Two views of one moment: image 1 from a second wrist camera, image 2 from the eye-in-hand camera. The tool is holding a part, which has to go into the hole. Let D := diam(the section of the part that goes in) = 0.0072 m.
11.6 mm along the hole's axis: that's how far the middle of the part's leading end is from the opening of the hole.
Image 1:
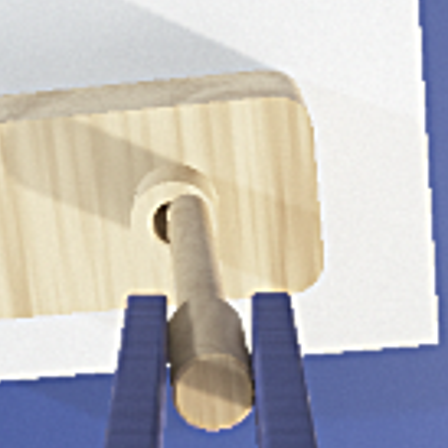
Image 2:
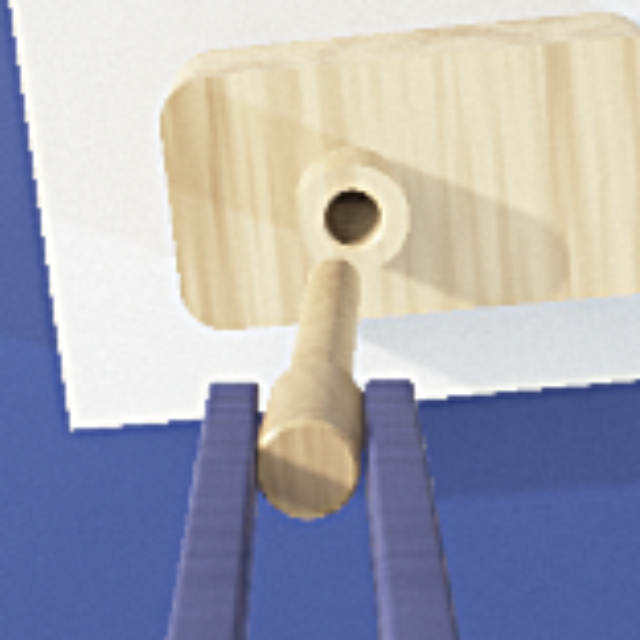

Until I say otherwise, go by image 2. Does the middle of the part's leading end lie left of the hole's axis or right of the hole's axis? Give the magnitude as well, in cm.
0.32 cm left

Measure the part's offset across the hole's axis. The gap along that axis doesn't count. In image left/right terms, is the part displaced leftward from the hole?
Yes

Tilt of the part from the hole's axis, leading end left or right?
Right

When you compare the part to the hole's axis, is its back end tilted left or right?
Left

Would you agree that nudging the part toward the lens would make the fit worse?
No

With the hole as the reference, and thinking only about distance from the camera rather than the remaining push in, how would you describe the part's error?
Further from the camera than the target

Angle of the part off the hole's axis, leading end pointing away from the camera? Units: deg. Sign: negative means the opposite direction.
2

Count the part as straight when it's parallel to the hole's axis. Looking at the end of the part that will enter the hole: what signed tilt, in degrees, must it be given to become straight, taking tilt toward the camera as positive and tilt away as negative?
2°
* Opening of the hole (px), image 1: x=174, y=224
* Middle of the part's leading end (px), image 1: x=188, y=214
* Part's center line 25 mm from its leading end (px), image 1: x=196, y=271
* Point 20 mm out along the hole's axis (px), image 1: x=171, y=263
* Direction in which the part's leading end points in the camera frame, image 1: [-0.03, -0.26, 0.97]
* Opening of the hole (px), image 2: x=352, y=219
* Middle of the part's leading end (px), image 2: x=334, y=284
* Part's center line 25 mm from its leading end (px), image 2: x=325, y=343
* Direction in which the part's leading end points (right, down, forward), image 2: [0.09, -0.20, 0.98]
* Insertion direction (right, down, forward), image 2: [0.03, -0.23, 0.97]
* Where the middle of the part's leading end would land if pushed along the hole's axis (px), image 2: x=333, y=258
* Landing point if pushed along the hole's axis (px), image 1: x=189, y=193

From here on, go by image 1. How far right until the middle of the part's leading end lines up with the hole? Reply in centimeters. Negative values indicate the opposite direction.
-0.24

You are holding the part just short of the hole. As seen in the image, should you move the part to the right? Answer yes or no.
No
